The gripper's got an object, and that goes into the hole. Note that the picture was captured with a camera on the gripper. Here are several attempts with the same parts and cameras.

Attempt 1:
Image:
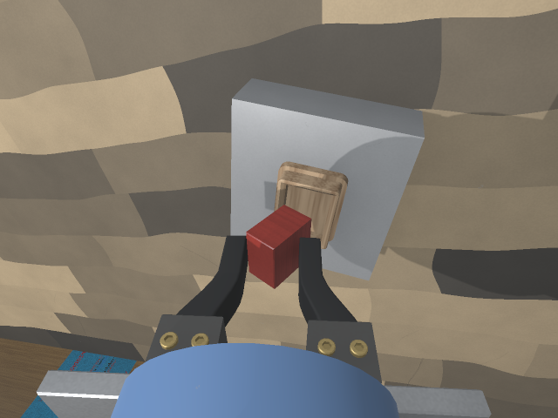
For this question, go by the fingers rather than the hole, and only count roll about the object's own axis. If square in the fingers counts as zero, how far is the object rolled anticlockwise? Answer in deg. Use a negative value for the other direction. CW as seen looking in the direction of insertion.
0
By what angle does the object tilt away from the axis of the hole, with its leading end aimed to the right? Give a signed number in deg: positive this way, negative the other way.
+25
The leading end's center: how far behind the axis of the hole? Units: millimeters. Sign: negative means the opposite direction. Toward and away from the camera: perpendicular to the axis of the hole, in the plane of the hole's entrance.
-7.3
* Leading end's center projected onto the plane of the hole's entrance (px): (306, 204)

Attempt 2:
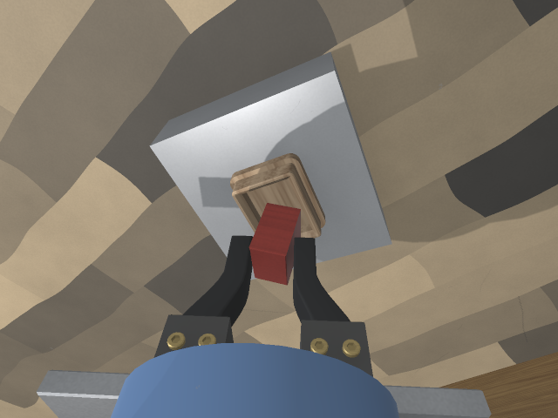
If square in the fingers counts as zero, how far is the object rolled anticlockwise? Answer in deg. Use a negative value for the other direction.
+2
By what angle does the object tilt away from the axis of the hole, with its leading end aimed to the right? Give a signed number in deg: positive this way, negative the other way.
+11
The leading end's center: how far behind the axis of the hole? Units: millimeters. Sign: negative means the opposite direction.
-1.0
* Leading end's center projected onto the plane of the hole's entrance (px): (285, 214)

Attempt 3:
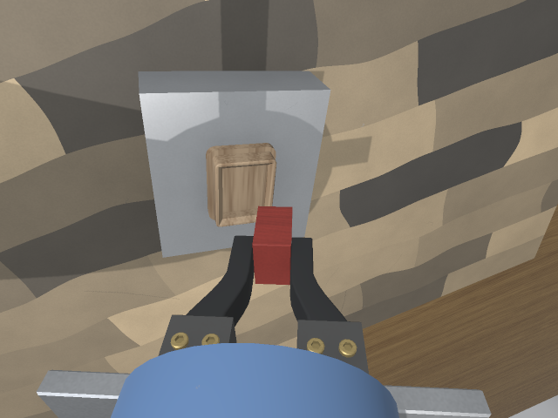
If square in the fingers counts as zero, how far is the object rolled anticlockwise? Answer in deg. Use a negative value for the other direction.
0
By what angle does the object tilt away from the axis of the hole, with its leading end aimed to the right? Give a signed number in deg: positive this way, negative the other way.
+19
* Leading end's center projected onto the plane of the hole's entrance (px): (259, 192)

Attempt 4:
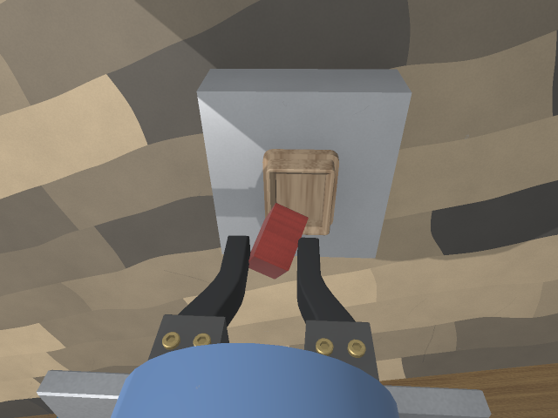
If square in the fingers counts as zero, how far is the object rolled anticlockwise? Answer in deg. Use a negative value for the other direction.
-16
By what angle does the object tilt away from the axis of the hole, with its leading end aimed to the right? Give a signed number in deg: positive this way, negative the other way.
+18
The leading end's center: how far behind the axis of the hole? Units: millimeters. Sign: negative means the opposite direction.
-0.8
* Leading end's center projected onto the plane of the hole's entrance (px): (286, 202)

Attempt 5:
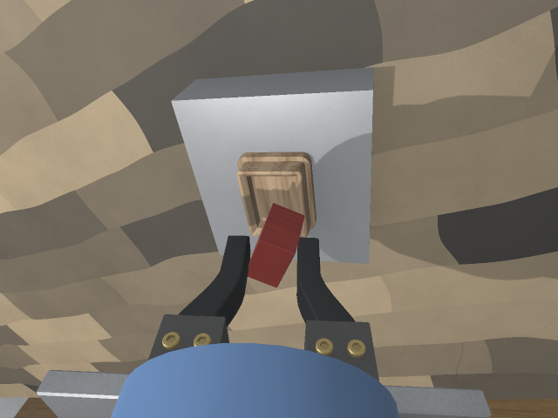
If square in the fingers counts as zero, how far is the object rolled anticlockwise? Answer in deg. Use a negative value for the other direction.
-19
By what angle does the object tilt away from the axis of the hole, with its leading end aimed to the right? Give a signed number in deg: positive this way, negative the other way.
0
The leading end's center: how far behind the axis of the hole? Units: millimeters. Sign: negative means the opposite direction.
+1.4
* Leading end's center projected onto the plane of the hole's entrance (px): (285, 213)

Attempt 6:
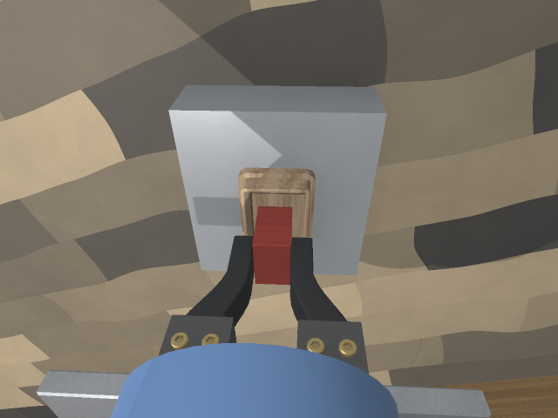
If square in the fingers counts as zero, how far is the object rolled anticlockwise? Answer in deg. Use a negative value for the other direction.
0
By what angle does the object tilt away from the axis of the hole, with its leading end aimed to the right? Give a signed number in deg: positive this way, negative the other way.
0
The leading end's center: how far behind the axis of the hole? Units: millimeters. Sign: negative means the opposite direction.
0.0
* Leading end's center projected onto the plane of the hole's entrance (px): (275, 224)

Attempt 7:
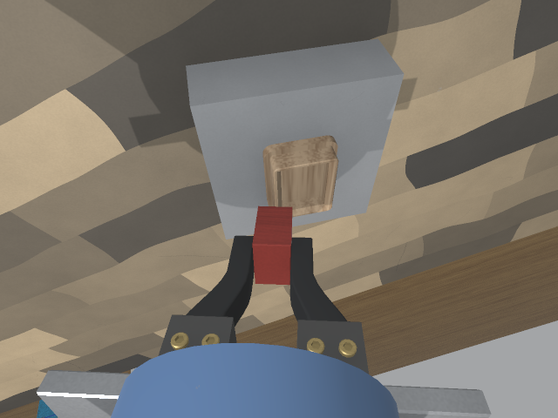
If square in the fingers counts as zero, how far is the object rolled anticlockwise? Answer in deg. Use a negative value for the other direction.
0
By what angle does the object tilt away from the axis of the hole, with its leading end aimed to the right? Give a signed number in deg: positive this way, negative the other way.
+11
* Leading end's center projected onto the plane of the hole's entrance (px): (268, 199)

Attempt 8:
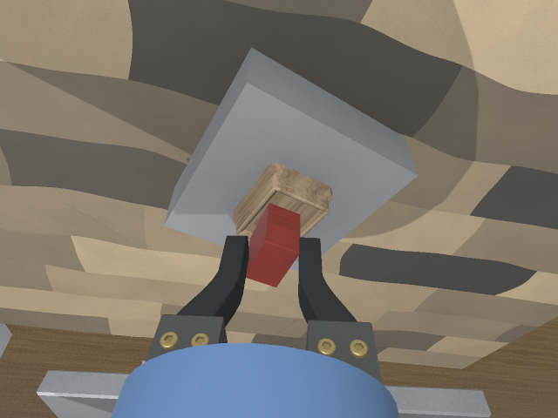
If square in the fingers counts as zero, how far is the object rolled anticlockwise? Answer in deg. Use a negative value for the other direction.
-24
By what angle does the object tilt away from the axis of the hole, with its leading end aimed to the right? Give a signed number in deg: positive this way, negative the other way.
+3
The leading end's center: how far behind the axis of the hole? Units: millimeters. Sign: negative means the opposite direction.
-3.4
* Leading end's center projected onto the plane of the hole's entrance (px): (274, 218)
